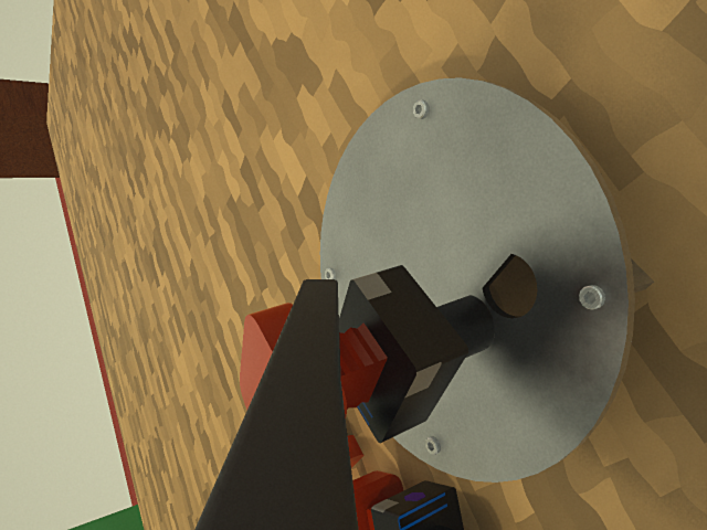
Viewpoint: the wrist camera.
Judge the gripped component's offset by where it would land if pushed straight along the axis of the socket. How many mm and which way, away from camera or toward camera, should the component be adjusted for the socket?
13.0 mm toward the camera.
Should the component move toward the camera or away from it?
toward
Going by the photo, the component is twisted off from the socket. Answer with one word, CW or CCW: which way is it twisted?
CCW
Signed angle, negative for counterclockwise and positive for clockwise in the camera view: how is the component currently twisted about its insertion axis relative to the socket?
-4°
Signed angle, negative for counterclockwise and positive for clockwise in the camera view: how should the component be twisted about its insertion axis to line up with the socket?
4°
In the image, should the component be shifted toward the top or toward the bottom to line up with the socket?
Toward the top
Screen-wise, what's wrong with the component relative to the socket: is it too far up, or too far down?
It's too far down on the screen.
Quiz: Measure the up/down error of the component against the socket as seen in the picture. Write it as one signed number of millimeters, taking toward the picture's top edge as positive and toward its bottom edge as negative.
-7.3 mm
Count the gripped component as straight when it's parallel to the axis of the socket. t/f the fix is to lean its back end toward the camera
true
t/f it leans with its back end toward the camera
false
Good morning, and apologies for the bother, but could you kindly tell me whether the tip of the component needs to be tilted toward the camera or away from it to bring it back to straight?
Away
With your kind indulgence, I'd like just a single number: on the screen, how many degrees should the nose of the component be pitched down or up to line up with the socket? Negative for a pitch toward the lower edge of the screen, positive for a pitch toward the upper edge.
-6°
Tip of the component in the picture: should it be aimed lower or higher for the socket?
lower
